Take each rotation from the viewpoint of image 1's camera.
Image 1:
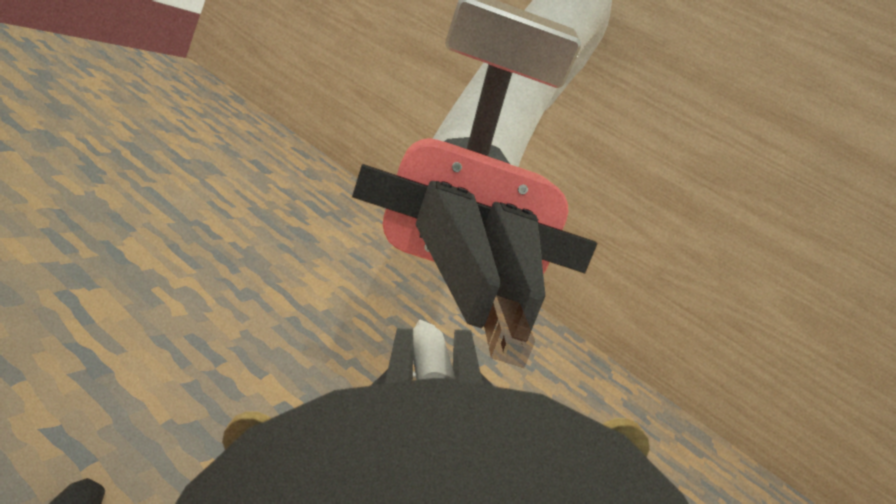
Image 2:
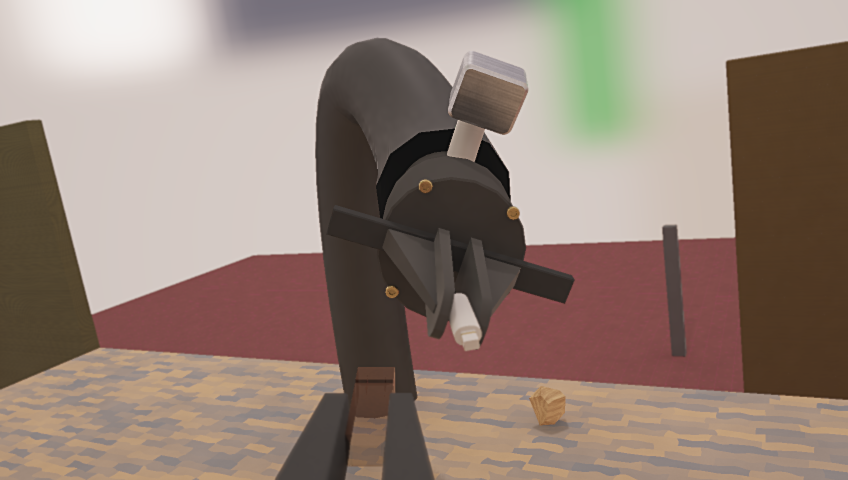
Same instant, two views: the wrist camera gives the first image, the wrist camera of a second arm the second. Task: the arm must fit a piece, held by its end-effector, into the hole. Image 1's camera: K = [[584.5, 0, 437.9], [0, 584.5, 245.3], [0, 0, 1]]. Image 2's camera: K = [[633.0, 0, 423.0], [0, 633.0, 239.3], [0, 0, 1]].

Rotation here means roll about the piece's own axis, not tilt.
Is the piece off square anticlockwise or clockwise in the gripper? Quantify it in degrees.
Clockwise, 25 degrees

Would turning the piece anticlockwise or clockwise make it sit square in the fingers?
Anticlockwise
